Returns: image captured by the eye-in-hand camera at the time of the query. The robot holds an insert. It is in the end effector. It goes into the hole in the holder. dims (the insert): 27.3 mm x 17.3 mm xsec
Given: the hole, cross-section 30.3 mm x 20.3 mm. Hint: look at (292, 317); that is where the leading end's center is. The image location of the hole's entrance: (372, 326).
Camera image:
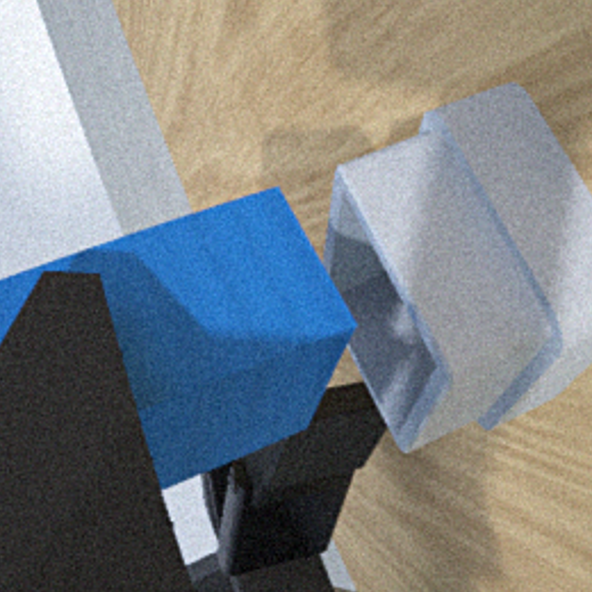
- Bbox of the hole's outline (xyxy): [325, 190, 436, 436]
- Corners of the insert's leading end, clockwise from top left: (278, 185), (357, 324), (306, 428), (244, 311)
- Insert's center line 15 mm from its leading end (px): (170, 364)
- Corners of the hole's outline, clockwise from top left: (343, 190), (436, 365), (397, 436), (325, 298)
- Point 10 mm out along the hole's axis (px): (291, 362)
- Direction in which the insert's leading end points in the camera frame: [0.81, -0.35, 0.47]
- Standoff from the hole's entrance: 7.7 mm
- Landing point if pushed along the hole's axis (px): (354, 290)
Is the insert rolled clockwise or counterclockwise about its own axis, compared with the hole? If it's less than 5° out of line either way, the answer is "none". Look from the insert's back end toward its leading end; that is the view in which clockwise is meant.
none
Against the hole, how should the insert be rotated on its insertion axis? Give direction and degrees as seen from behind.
Clockwise 4°
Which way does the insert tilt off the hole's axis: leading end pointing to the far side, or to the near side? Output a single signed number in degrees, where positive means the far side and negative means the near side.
+11
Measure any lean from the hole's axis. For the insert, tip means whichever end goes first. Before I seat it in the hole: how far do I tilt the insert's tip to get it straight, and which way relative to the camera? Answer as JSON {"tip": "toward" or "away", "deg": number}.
{"tip": "toward", "deg": 11}
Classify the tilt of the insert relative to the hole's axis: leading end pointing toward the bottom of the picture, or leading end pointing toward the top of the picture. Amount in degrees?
Down, 2°
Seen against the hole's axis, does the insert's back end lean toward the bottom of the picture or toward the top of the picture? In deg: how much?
Up, 2°
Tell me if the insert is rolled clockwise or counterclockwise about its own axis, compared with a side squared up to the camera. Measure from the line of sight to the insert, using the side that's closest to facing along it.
Counterclockwise
